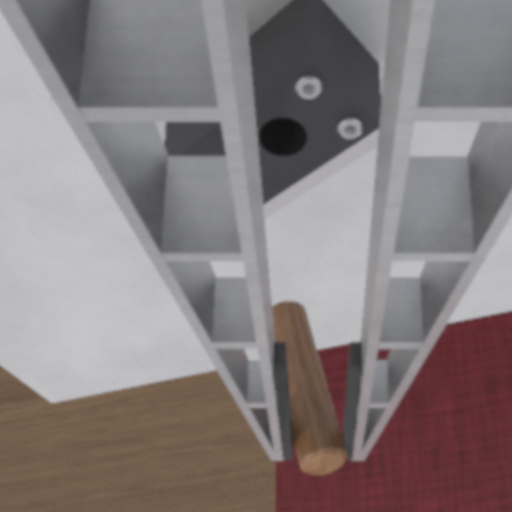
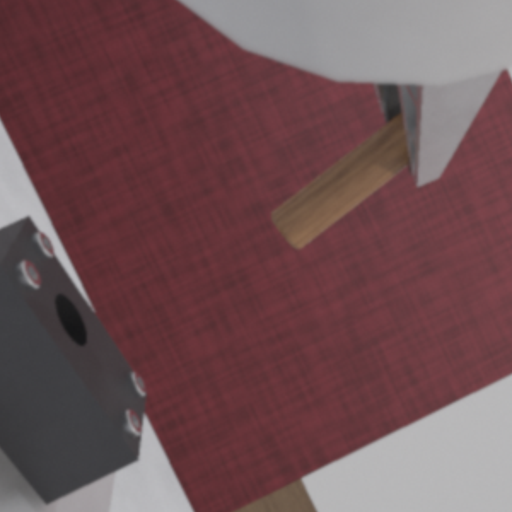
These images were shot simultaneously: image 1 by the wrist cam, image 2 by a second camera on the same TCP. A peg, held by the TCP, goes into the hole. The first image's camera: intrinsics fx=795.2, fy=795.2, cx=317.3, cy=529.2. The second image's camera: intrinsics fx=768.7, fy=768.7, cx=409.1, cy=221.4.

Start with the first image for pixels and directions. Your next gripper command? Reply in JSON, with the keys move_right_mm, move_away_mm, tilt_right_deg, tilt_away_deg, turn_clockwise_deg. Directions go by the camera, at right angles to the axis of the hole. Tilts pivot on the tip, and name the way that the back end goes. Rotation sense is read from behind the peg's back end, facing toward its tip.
{"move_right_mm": 0.0, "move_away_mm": -6.0, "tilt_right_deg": -11, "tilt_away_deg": 6, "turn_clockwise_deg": 0}
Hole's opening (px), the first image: (283, 137)
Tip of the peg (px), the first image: (284, 313)
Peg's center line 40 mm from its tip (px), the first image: (323, 462)
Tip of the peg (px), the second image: (283, 232)
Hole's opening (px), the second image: (71, 319)
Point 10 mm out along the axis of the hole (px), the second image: (117, 298)
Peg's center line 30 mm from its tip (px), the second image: (393, 147)
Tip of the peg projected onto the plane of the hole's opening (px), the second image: (85, 324)
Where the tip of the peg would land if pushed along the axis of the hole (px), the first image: (283, 156)
